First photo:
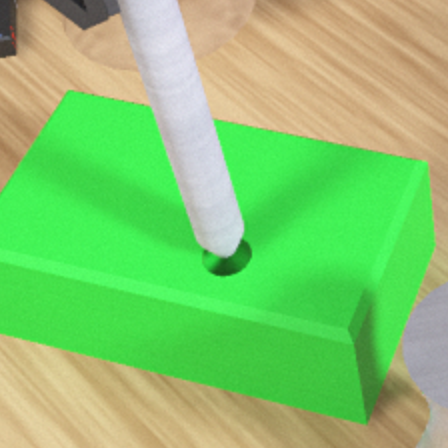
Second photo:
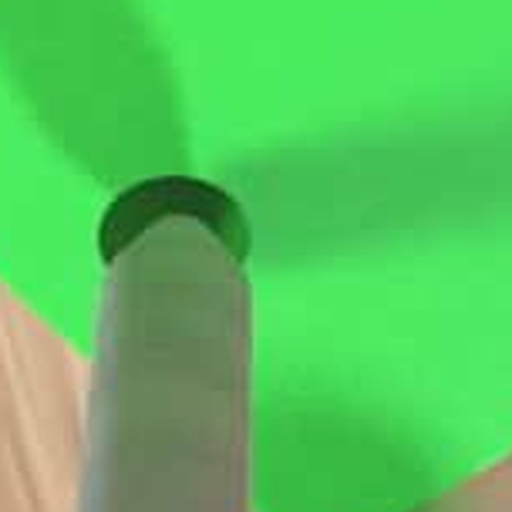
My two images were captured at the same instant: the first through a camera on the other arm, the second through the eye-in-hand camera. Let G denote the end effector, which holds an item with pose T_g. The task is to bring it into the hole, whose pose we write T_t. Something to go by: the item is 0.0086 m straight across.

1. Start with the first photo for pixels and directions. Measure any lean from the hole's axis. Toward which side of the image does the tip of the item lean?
Right
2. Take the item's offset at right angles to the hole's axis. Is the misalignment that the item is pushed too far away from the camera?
Yes
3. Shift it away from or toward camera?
Toward
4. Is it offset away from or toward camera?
Away
